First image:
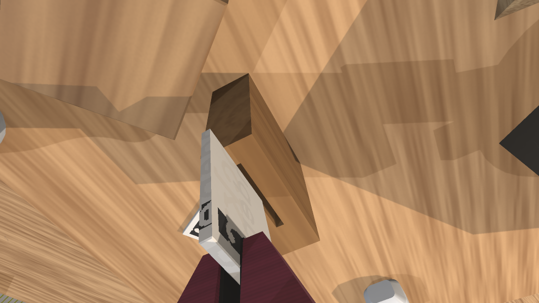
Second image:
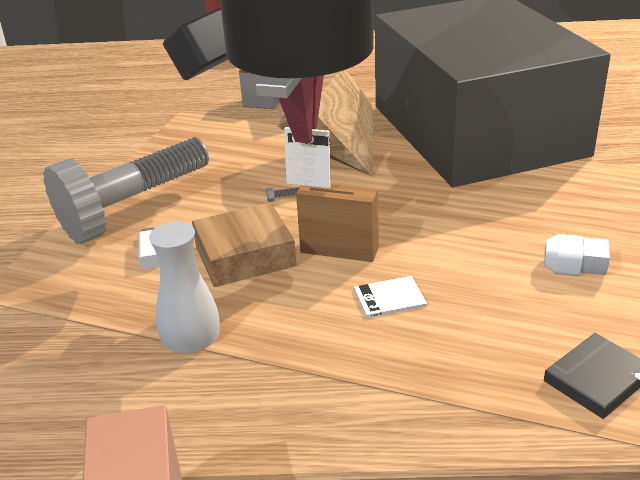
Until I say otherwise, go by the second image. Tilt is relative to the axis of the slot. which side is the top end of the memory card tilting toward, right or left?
right

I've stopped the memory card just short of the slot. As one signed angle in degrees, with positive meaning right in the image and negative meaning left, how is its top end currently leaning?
2°

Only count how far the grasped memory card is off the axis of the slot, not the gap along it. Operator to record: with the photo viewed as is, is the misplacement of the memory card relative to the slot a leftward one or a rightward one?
Leftward

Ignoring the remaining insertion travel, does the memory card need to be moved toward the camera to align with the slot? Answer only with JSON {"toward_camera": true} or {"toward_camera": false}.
{"toward_camera": true}

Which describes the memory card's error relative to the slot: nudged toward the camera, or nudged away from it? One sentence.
It's nudged away from the camera.

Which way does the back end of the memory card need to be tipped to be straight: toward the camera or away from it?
The back end needs to be tipped toward the camera.
